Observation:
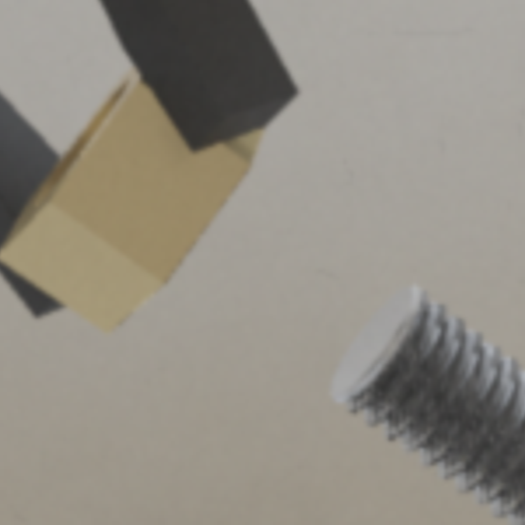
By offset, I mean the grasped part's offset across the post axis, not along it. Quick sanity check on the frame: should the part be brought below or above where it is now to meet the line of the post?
Above
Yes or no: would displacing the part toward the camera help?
Yes
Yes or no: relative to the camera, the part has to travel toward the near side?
Yes
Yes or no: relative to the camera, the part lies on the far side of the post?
Yes
